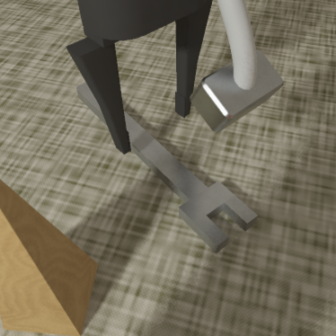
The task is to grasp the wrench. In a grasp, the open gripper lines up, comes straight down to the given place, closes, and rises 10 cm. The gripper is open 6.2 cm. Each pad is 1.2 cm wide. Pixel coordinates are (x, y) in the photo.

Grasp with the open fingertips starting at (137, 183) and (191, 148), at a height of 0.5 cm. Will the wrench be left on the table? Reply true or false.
false
